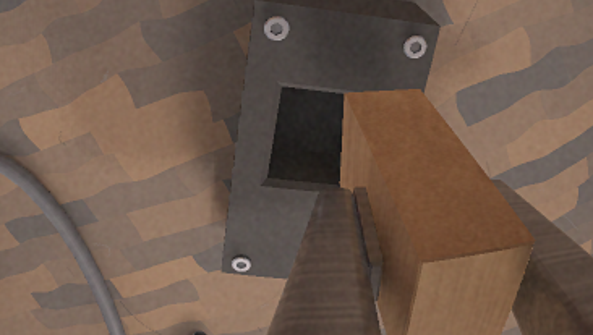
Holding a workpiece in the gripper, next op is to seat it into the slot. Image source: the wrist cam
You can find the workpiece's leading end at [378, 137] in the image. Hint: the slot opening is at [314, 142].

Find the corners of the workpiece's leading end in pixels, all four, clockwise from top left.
[343, 92], [419, 88], [409, 176], [339, 182]
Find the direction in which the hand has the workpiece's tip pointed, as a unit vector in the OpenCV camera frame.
[-0.06, -0.32, 0.95]
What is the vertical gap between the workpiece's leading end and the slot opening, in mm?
11
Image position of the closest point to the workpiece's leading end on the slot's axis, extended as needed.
[318, 165]
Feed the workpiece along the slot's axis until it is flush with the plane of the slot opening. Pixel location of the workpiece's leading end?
[370, 115]
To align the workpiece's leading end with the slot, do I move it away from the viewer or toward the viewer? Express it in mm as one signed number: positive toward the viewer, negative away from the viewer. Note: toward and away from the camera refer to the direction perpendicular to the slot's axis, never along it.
-3
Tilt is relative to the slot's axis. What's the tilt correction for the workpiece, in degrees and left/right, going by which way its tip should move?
3° right
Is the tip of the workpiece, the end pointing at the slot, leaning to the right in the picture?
No
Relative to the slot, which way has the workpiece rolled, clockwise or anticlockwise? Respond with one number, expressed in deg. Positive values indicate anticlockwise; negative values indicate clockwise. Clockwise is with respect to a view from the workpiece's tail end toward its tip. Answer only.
+9
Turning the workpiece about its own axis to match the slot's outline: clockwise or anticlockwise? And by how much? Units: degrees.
9 deg clockwise
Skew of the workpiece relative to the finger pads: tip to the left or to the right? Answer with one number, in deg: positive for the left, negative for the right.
+5
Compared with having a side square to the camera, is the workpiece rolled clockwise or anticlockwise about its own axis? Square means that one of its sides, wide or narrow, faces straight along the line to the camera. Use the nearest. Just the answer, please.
Clockwise
